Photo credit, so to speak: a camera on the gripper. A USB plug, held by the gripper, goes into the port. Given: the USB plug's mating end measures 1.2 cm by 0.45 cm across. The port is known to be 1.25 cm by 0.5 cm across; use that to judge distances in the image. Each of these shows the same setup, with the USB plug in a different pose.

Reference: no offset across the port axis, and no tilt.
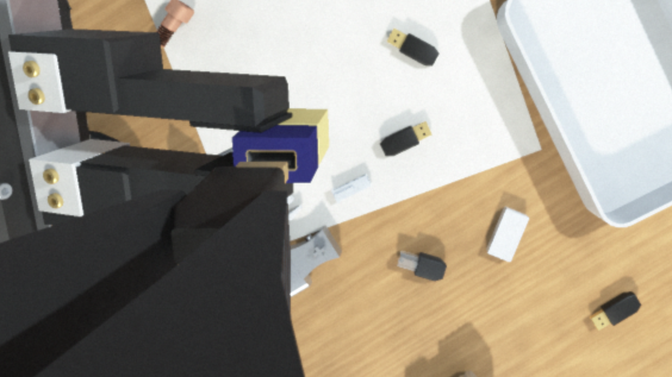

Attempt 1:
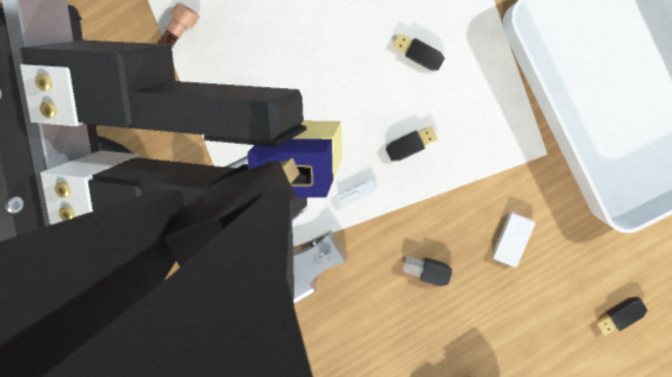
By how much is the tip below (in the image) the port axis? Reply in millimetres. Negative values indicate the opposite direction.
-2.4
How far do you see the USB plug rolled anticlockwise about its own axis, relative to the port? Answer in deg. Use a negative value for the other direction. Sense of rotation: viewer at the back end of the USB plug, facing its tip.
22
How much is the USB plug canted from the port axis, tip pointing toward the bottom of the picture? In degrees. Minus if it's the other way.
2
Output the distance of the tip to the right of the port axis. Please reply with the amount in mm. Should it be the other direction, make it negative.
-1.8

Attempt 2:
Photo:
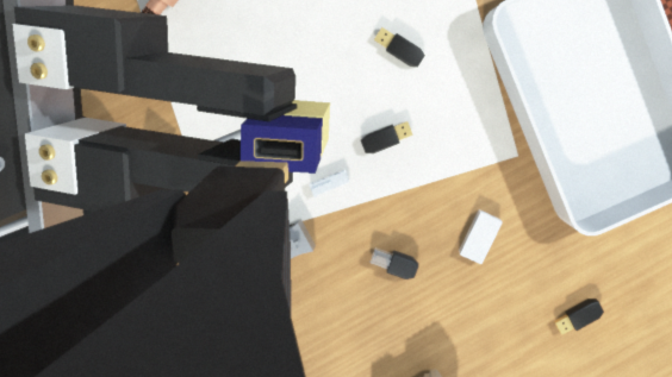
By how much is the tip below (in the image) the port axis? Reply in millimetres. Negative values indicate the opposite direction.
1.9
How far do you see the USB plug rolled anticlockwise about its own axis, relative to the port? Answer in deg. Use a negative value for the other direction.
3
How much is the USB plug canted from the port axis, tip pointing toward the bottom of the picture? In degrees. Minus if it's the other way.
0
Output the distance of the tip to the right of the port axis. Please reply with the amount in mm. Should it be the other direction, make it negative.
-1.5
